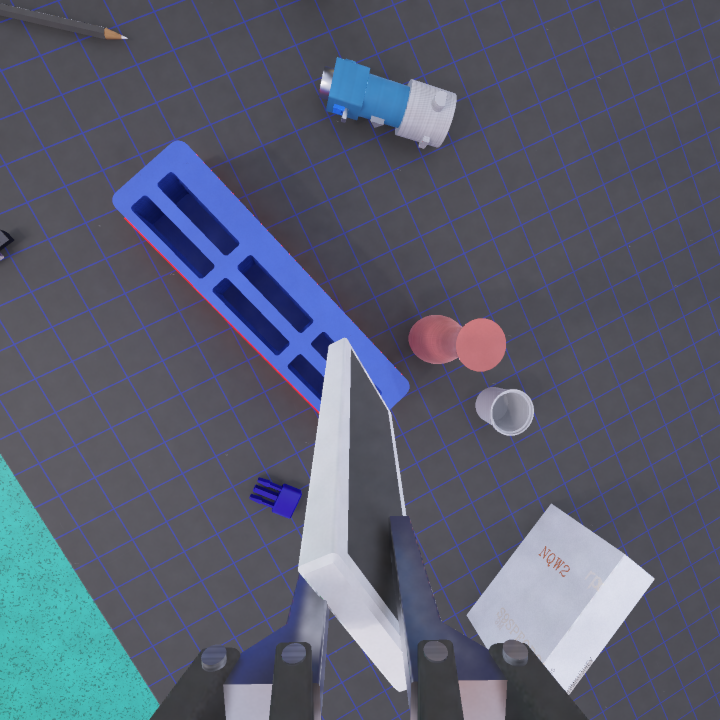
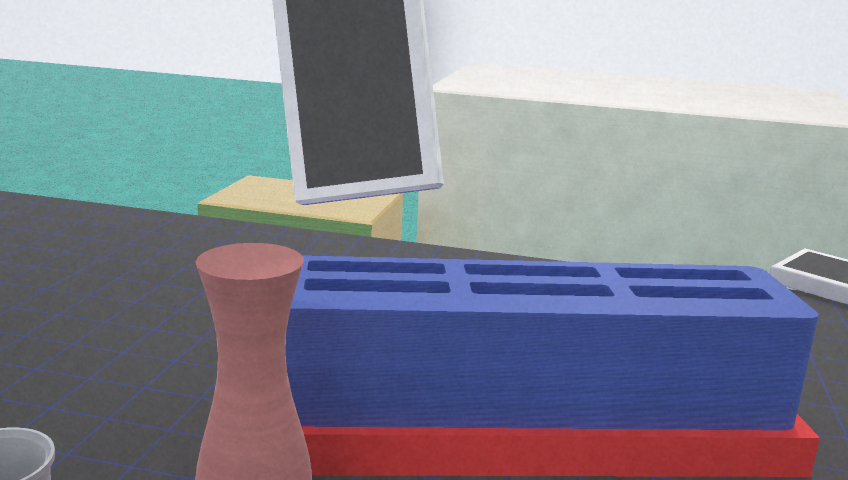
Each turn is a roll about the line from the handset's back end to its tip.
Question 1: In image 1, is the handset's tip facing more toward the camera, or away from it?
away

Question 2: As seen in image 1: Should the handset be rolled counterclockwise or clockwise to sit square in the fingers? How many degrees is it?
28 degrees clockwise
